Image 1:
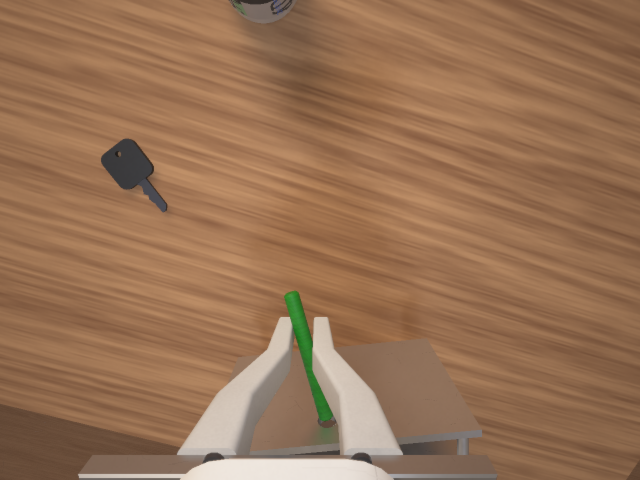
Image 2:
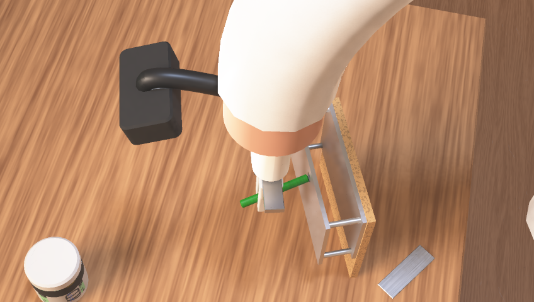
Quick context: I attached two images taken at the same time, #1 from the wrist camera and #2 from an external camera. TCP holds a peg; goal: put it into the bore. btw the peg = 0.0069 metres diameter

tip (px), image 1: [326, 417]
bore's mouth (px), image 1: [327, 420]
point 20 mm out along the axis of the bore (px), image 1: [322, 382]
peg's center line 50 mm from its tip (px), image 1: [296, 314]
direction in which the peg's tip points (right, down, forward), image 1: [0.27, 0.96, 0.07]
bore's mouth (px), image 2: [308, 176]
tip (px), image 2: [308, 177]
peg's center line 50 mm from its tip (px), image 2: [252, 199]
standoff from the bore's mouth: 0.7 mm
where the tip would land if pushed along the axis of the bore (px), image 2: [308, 177]
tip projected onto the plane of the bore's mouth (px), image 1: [326, 418]
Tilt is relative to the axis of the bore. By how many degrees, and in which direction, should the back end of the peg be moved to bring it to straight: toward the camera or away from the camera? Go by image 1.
10°, toward the camera
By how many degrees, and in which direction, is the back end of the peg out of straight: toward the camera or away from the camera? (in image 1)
10°, away from the camera
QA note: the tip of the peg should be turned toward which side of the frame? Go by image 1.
Left
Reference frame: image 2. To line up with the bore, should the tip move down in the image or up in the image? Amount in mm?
up, 0.5 mm
